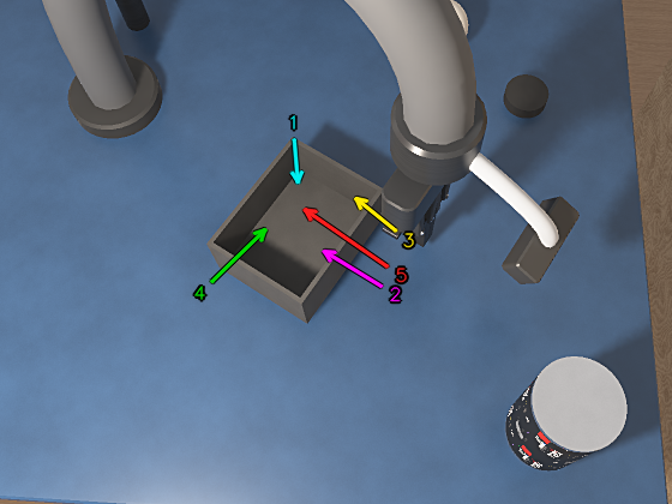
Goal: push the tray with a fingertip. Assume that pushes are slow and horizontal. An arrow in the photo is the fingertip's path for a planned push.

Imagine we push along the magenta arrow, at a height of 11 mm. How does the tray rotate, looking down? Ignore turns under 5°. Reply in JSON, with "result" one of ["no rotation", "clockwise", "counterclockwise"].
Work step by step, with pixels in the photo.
The push goes from [381, 286] to [324, 251].
In the photo, it goes mostly left.
The center of mass is at [300, 232]. Projected to the push's height, it's at [301, 237].
The push's line passes through the center of mass.
Pushing left, through the center of mass, slides it with almost no turn.
Answer: {"result": "no rotation"}
